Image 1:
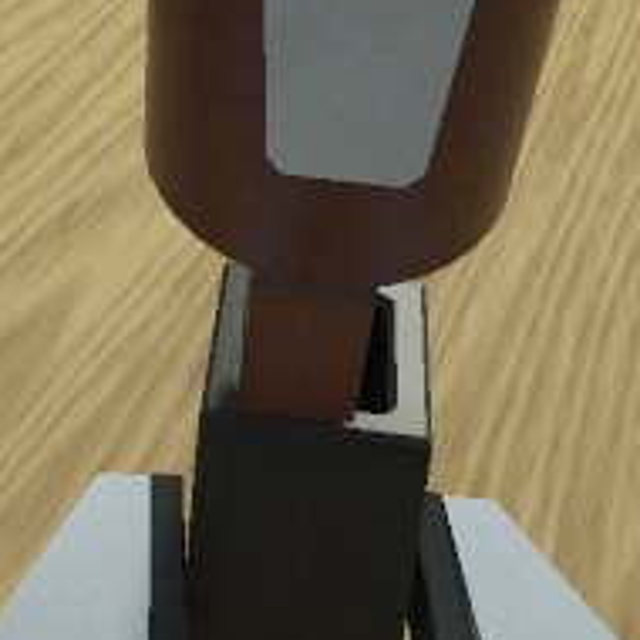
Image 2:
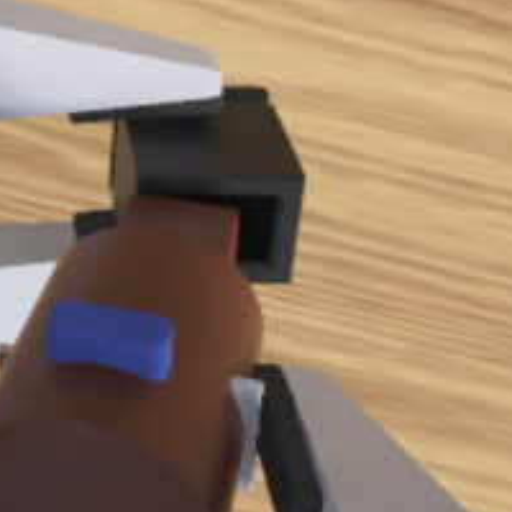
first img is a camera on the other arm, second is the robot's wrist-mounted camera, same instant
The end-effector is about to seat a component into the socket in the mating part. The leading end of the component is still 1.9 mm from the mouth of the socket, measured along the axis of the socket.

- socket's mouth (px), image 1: (320, 342)
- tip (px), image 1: (297, 345)
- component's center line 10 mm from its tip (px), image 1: (314, 228)
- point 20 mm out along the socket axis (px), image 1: (357, 40)
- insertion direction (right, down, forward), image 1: [-0.05, 0.92, 0.38]
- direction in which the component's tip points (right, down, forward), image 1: [-0.02, 0.76, 0.65]
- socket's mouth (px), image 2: (215, 230)
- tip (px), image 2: (183, 227)
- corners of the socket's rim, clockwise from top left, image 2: (159, 195), (279, 199), (270, 265), (152, 261)
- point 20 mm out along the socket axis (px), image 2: (250, 345)
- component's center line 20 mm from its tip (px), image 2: (145, 337)
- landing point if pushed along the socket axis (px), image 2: (181, 217)
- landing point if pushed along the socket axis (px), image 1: (294, 373)
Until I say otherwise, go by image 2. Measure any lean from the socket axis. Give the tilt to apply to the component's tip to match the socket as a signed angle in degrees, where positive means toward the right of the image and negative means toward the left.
-17°
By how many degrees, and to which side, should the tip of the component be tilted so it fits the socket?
17° to the left
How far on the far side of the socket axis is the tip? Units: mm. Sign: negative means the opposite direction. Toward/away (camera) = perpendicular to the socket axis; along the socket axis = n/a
-2.6
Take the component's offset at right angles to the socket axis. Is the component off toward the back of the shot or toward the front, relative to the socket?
Toward the front
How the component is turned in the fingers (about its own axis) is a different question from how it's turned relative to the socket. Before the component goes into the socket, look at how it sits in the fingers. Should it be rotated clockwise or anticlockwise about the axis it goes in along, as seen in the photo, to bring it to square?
It should be rotated clockwise.
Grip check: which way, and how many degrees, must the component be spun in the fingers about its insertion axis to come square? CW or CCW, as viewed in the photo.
CW 3°
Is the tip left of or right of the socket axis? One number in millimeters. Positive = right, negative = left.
-3.0
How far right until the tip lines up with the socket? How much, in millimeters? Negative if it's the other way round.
3.0
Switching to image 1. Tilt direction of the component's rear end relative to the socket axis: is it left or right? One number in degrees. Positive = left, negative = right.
-1
